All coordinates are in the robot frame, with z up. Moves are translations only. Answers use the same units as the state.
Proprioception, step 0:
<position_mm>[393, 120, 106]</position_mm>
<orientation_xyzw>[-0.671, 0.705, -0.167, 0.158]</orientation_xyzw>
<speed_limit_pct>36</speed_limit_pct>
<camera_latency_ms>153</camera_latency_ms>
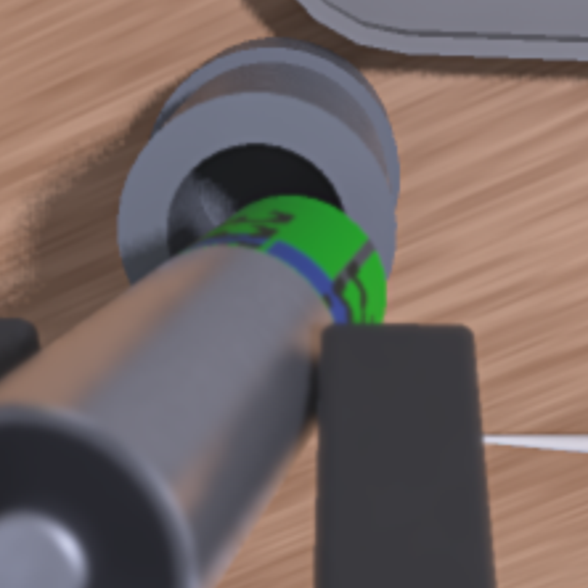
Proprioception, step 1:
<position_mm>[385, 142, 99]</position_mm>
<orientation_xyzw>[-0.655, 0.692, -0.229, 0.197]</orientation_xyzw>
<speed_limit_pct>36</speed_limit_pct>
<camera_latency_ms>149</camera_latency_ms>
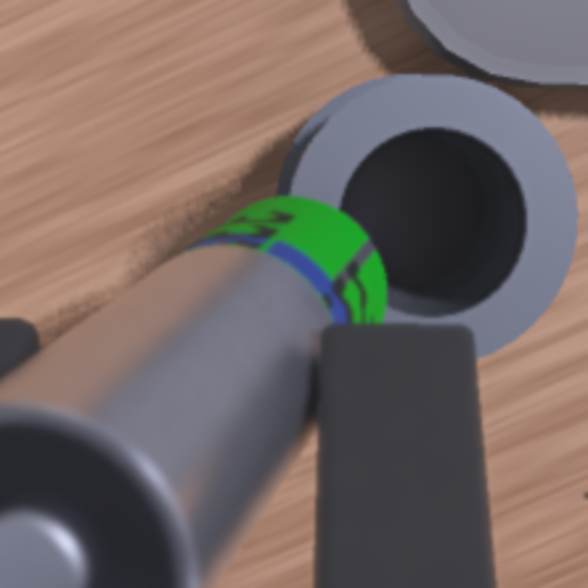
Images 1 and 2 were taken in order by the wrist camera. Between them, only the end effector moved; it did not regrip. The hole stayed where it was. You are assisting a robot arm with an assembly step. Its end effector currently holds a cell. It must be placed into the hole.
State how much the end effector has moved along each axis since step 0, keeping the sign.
[-8, 22, -7]
